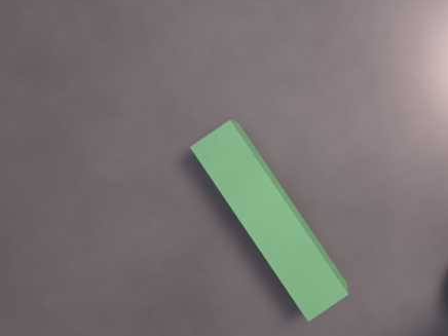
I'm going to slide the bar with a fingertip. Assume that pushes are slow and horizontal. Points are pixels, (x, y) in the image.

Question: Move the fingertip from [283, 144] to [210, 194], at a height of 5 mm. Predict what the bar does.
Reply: It slides, and turns counterclockwise by about 35° (seen from above).

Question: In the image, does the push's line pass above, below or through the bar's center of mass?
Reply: Above it

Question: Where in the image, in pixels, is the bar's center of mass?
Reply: [271, 217]
